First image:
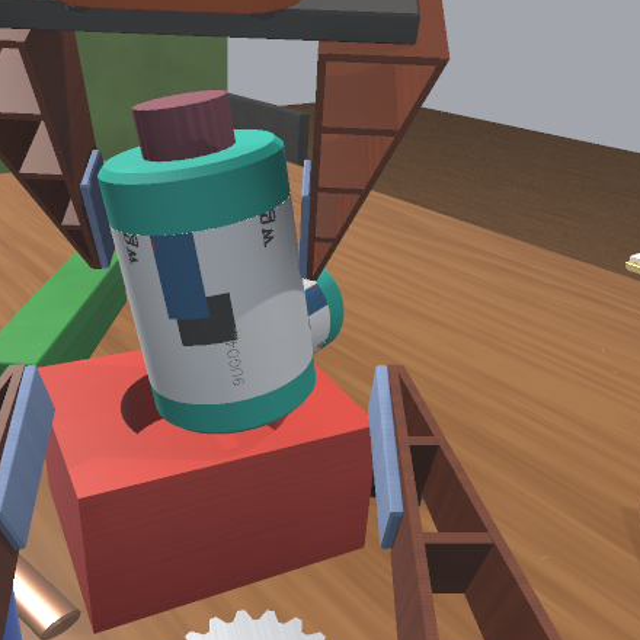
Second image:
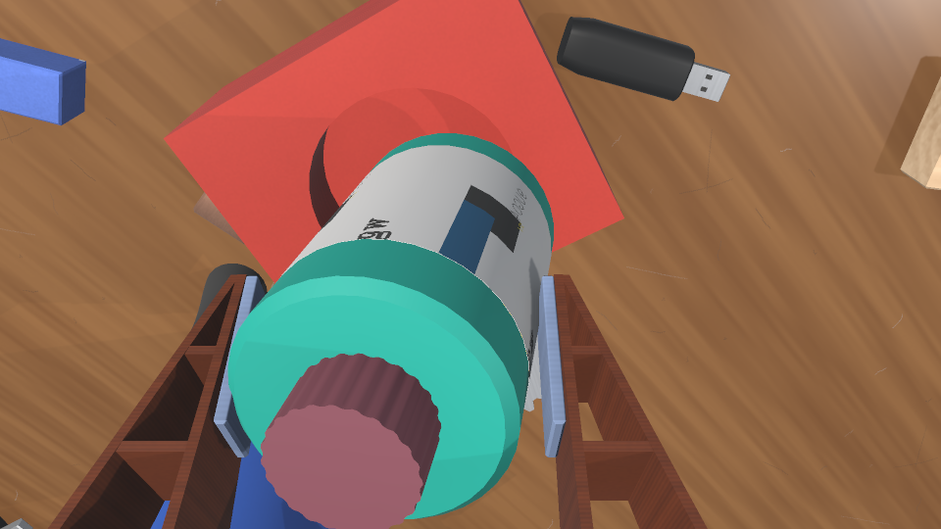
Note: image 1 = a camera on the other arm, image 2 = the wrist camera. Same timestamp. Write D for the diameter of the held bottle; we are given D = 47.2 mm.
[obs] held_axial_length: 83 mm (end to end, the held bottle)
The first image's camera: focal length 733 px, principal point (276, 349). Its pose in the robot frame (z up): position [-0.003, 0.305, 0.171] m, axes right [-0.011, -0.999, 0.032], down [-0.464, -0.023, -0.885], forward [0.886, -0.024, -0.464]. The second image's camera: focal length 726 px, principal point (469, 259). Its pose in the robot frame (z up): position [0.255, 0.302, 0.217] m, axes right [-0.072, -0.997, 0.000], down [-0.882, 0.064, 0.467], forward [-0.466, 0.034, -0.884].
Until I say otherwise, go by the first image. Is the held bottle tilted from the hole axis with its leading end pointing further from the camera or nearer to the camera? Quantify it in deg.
nearer, 2 degrees
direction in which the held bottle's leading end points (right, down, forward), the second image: [0.18, -0.45, 0.87]
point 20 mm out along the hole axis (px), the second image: (408, 227)
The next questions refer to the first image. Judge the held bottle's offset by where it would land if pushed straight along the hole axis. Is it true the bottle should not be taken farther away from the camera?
No
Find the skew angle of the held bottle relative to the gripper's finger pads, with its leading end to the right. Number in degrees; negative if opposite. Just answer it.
10
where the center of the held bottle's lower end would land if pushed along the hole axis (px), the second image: (456, 213)
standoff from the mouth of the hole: 0.7 cm
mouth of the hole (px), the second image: (414, 192)
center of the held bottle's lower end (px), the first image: (237, 392)
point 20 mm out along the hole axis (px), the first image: (205, 343)
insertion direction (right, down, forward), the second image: [0.00, -0.47, 0.88]
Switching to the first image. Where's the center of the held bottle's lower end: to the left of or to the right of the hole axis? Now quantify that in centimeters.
right, 0.9 cm
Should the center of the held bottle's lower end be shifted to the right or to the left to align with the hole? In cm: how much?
left, 0.9 cm
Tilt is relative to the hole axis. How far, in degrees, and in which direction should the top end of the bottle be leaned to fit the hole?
10° to the right
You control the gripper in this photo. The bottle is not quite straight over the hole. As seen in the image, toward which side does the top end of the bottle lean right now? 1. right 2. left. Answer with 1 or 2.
2
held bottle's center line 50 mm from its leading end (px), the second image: (401, 341)
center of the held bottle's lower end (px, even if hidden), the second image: (455, 225)
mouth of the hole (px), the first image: (206, 401)
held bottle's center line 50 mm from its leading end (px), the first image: (205, 229)
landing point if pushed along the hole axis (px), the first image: (237, 413)
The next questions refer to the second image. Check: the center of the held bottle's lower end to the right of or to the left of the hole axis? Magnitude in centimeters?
right, 1.1 cm
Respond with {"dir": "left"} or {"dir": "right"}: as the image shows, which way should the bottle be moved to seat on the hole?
{"dir": "left"}
